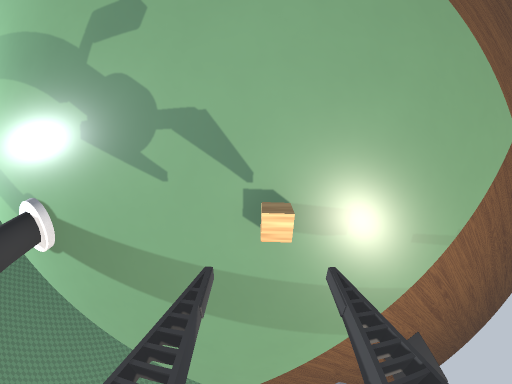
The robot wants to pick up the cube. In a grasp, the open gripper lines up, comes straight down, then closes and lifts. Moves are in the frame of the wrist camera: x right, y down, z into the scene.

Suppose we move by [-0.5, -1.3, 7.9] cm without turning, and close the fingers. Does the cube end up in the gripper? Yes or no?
No
